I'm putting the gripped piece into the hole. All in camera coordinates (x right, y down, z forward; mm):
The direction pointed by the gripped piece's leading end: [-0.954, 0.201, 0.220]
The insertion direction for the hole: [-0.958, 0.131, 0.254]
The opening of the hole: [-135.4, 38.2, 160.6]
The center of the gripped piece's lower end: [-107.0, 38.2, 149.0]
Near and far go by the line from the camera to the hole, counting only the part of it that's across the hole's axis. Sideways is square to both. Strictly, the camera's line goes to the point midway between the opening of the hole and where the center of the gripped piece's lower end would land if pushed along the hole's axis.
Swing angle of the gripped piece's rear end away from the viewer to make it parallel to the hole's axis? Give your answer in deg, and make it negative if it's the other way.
-1
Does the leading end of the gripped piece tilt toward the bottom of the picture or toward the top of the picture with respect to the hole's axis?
Down
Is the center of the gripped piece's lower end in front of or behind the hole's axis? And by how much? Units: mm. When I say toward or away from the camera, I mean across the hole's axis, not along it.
3.3 mm in front
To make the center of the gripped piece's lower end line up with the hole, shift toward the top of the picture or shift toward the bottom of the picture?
Up
